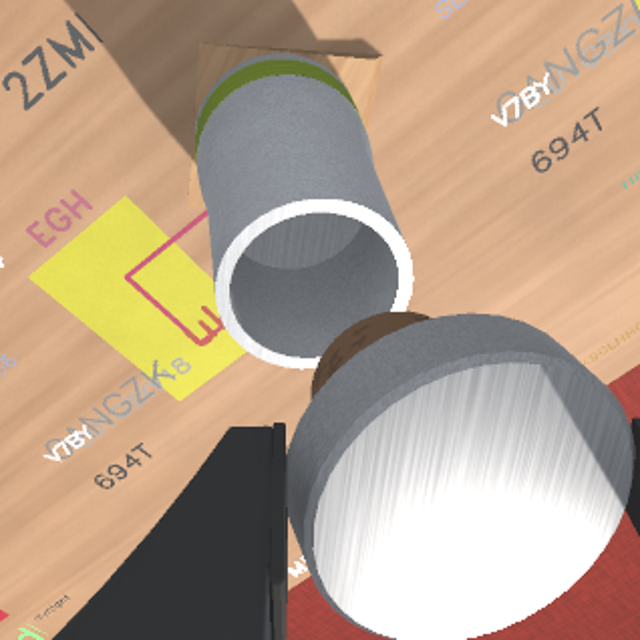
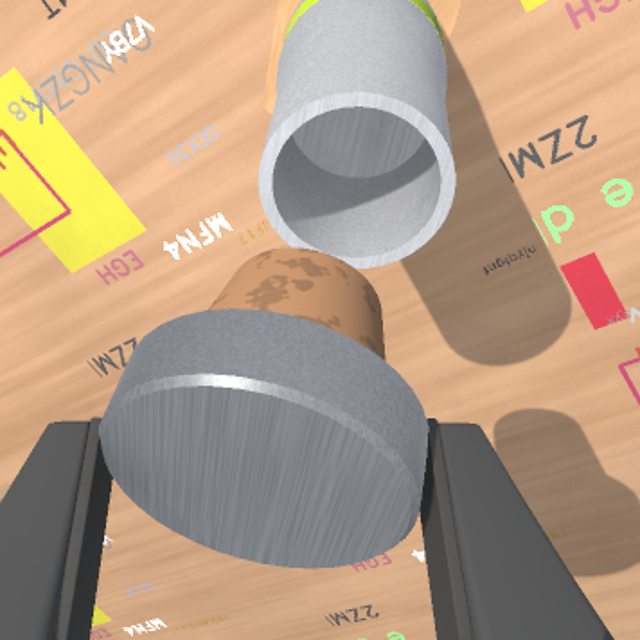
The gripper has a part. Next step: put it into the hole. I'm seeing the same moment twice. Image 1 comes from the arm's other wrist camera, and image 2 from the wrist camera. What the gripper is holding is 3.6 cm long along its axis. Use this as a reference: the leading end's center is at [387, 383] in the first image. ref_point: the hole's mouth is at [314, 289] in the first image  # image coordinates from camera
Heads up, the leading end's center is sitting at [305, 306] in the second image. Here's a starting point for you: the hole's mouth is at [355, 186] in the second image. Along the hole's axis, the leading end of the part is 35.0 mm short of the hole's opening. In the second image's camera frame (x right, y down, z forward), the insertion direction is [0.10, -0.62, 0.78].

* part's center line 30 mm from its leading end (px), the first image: [460, 489]
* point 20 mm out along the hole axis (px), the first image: [329, 350]
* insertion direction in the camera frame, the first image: [-0.10, -0.62, 0.78]
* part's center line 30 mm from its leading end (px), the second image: [262, 455]
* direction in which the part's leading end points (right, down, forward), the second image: [0.23, -0.72, 0.65]
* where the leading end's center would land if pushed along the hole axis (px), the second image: [317, 201]
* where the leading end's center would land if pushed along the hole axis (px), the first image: [352, 270]
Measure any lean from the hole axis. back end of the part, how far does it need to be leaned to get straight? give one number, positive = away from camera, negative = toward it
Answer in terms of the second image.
-9°
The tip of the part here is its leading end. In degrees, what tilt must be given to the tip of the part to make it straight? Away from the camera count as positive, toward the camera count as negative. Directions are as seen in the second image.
+9°
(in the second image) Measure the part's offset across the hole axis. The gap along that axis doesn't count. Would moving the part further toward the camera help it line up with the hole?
Yes
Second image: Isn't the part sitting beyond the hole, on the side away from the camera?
Yes
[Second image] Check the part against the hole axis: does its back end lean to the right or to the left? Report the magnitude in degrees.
left, 7°
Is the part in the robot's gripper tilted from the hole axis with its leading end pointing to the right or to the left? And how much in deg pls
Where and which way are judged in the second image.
right, 7°
